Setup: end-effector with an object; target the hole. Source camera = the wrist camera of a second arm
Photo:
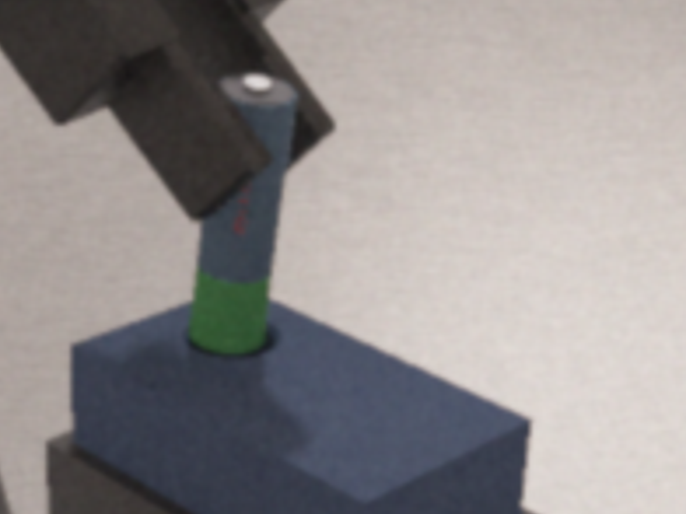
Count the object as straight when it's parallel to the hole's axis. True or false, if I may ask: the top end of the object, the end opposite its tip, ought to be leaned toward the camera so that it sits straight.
False
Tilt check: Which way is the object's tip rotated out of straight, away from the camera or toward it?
The tip is rotated 4° away from the camera.
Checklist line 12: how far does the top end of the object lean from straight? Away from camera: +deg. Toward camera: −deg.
-4°
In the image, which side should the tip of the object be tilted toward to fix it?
Right
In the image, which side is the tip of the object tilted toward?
Left
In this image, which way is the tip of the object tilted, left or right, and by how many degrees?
Left, 5 degrees
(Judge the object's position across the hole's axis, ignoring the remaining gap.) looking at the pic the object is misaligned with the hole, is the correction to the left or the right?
to the right
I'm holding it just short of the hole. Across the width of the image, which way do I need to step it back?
To the right.
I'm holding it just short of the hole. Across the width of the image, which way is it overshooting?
To the left.
